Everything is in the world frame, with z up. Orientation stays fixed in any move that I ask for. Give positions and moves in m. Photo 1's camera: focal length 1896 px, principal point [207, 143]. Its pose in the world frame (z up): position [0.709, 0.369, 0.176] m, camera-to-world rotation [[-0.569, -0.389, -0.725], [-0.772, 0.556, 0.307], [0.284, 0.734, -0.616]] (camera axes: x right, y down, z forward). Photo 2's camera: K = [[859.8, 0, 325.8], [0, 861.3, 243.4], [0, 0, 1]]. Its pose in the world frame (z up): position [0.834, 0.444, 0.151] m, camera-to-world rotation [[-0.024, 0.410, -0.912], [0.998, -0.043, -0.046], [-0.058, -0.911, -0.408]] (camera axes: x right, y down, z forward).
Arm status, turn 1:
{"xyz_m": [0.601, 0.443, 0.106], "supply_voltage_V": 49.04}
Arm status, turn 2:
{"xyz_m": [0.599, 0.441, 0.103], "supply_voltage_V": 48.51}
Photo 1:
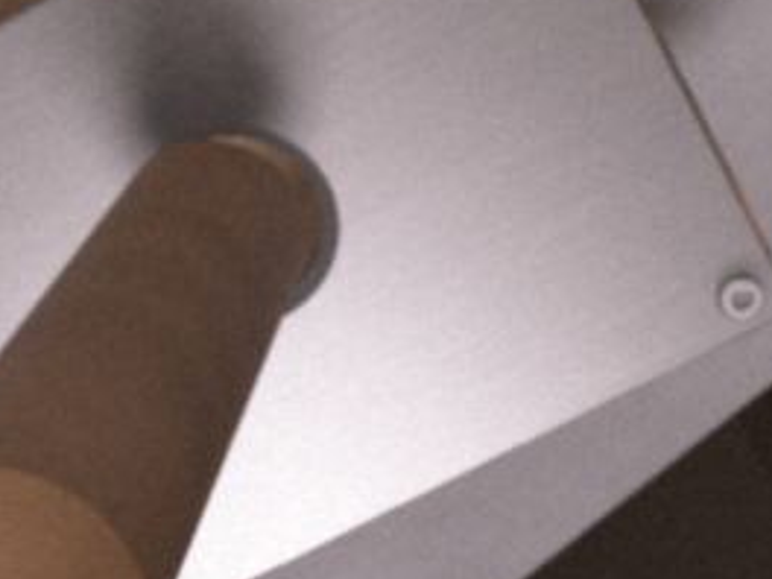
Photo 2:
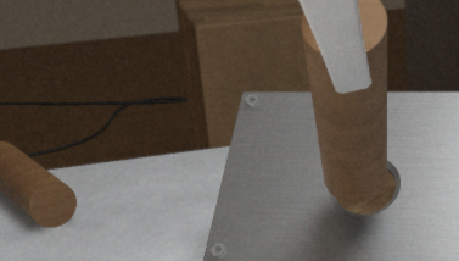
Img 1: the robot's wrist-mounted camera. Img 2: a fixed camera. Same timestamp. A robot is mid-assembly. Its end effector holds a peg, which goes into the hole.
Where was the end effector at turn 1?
[0.601, 0.443, 0.106]
